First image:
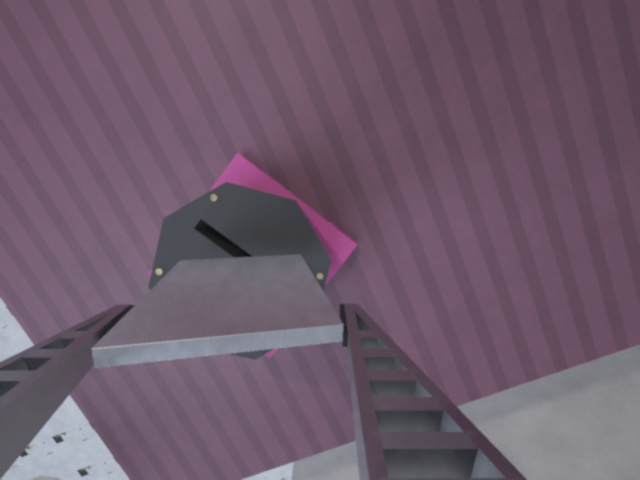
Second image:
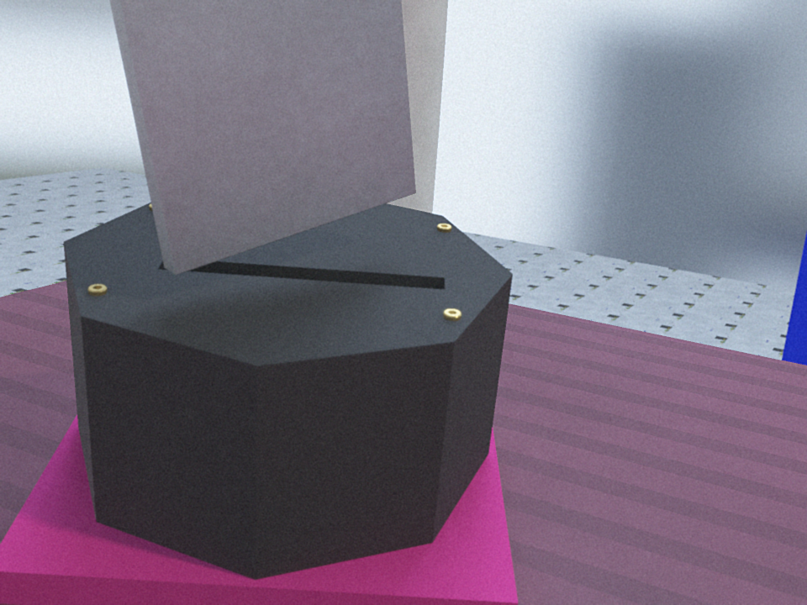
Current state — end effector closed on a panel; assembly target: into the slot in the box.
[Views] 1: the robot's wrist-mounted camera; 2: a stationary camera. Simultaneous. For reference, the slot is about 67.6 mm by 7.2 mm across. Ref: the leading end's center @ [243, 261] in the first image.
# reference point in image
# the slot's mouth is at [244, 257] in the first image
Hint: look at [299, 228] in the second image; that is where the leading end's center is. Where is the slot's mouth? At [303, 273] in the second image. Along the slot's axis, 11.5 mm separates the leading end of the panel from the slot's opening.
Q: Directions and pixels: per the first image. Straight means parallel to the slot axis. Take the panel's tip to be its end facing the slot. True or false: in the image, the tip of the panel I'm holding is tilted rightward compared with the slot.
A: False
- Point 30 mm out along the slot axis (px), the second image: [307, 151]
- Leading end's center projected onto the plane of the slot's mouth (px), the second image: [297, 273]
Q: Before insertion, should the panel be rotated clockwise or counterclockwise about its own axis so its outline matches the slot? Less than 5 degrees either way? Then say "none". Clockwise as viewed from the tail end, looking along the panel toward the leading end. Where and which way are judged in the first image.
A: Clockwise
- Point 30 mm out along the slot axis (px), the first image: [233, 266]
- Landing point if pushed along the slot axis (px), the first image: [246, 258]
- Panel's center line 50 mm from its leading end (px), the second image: [269, 7]
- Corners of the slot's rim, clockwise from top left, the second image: [164, 257], [444, 277], [445, 289], [157, 269]
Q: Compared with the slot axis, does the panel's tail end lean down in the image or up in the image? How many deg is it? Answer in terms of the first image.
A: Down, 4 degrees
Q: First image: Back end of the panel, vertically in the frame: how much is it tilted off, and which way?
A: 4°, down
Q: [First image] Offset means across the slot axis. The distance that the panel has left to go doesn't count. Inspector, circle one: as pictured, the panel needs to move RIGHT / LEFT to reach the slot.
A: Left
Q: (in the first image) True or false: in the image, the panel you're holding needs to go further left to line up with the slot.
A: True
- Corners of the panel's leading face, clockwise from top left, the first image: [180, 260], [300, 254], [300, 263], [181, 269]
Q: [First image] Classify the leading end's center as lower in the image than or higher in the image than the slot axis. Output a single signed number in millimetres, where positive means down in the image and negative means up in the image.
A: 0.6
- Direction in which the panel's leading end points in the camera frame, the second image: [0.08, 0.89, 0.44]
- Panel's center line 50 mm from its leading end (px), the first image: [237, 291]
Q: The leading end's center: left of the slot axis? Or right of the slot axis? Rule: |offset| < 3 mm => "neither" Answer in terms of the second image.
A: neither
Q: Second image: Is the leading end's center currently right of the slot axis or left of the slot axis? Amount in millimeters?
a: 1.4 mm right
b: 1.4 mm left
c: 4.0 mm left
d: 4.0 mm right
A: b
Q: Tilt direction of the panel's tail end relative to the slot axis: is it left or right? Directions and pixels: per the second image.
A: Left
